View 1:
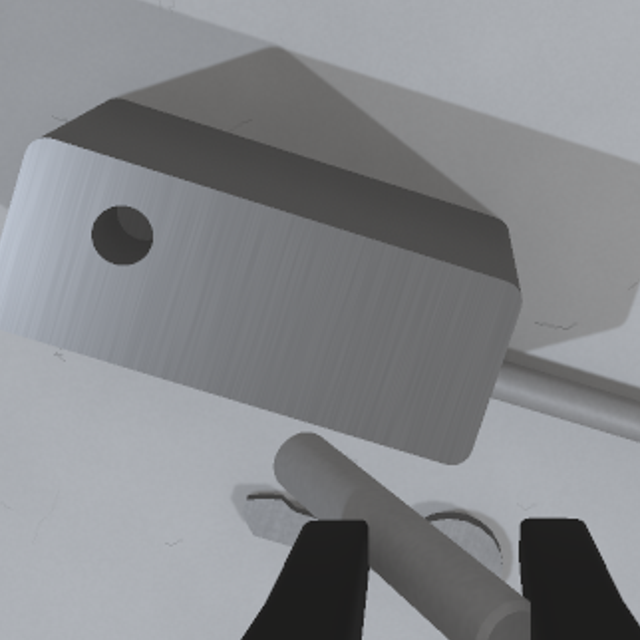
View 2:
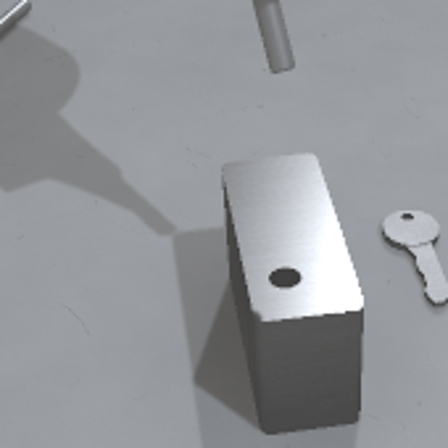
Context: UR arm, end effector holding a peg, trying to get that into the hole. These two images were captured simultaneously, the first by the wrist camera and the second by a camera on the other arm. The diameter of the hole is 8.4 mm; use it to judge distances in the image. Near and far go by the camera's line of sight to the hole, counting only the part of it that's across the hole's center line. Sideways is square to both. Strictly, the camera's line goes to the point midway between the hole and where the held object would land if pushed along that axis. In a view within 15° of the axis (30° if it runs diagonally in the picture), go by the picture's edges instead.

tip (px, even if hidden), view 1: (299, 459)
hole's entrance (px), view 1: (122, 235)
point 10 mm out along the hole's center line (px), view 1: (104, 253)
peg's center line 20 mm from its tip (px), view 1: (381, 529)
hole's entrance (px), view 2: (285, 277)
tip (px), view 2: (283, 71)
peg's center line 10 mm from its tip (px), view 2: (274, 33)
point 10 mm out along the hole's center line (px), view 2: (284, 247)
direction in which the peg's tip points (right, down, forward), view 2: [0.24, 0.89, 0.38]
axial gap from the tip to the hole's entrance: 42.6 mm
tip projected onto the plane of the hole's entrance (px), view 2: (287, 203)
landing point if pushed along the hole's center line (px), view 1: (331, 342)
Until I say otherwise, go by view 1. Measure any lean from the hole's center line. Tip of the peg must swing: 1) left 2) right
2
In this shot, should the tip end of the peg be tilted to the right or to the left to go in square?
It should be tilted to the right.
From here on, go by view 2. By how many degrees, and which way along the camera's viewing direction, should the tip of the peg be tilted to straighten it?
26° away from the camera
